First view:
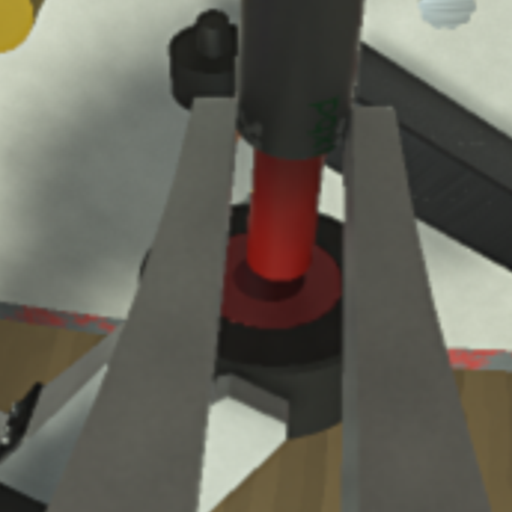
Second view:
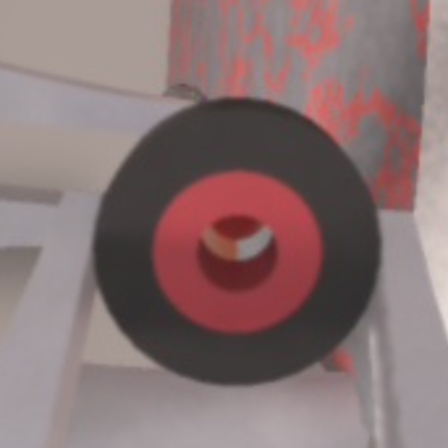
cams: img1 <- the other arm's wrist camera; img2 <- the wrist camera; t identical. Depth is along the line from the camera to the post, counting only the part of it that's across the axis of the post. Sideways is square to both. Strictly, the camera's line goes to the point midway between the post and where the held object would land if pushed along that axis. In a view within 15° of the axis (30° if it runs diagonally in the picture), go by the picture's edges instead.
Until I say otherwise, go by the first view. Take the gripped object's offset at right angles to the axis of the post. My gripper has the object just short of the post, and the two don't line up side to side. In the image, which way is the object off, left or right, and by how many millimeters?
Left, 1.3 mm
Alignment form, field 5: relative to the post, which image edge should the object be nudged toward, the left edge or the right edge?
Right edge
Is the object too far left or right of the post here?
left
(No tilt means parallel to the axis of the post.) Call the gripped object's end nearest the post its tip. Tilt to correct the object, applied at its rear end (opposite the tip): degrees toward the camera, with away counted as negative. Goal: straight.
-7°
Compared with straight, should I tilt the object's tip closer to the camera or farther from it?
Closer to the camera.
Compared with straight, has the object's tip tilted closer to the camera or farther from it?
Farther from the camera.
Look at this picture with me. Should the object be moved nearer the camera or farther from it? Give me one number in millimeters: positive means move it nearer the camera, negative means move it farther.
-0.6 mm
